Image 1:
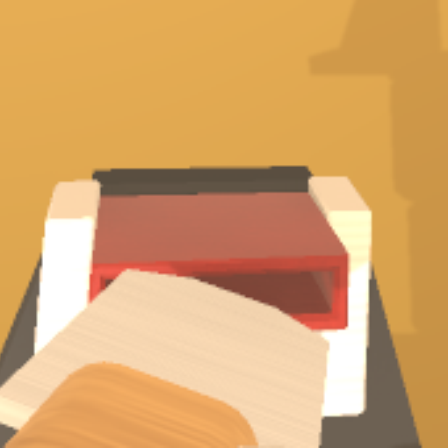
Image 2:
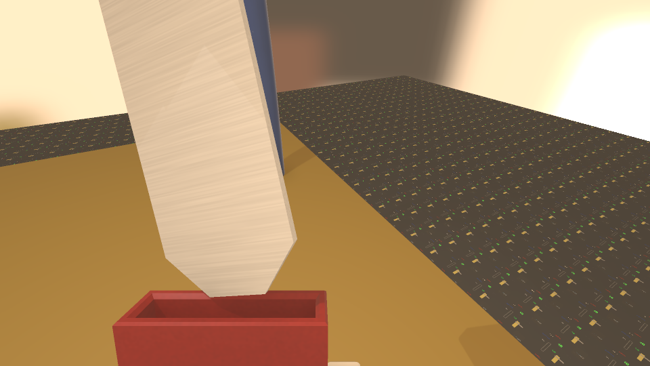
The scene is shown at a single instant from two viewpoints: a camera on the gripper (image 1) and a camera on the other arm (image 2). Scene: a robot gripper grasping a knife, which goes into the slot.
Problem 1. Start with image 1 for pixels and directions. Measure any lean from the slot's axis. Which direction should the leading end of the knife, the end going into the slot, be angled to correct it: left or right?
left
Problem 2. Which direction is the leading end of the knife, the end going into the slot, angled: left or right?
right
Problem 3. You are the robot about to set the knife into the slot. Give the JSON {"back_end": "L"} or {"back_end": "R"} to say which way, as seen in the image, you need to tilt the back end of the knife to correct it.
{"back_end": "R"}
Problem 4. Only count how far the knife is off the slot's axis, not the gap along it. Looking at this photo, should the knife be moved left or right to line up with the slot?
It should be moved left.
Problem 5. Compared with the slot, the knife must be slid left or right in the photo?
Left
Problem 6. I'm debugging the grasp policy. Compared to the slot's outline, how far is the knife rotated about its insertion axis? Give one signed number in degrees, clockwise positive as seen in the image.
16°
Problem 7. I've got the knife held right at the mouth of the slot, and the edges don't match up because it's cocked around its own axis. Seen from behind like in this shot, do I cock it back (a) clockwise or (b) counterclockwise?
b
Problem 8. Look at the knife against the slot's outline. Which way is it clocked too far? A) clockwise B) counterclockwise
A
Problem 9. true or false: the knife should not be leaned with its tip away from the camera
true
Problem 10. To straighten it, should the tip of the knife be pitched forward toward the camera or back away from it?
The tip should be pitched forward toward the camera.
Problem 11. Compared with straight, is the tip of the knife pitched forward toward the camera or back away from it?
The tip is pitched back away from the camera.
